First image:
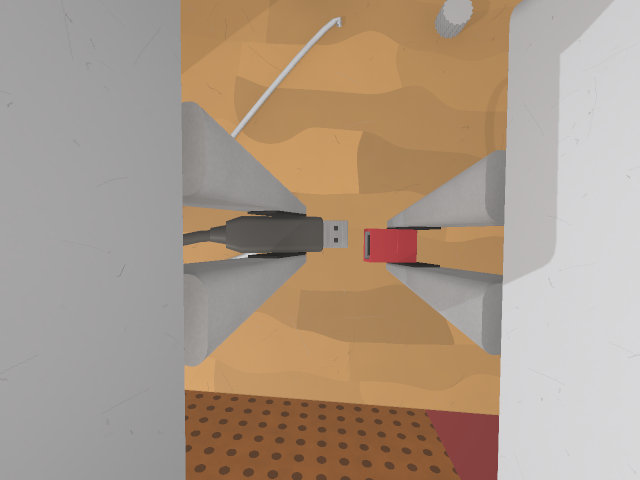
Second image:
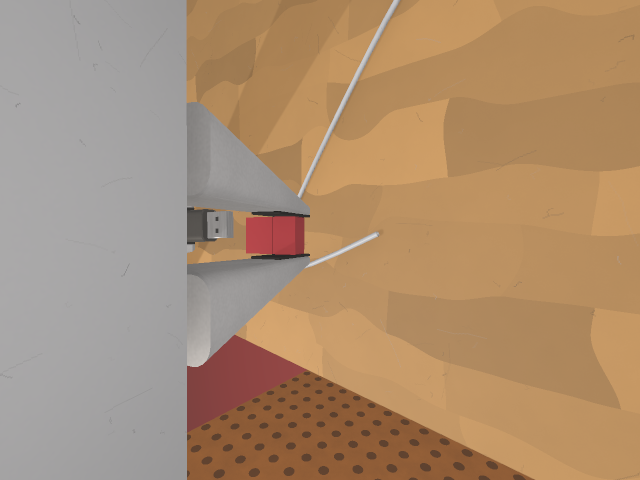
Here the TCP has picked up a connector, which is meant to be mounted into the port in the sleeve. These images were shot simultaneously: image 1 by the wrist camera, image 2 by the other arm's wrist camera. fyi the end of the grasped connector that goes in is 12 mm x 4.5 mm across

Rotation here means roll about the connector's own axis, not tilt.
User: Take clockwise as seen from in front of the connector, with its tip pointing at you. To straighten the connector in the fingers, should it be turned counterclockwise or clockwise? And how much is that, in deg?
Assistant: 0.0°
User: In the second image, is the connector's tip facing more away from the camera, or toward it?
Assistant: toward
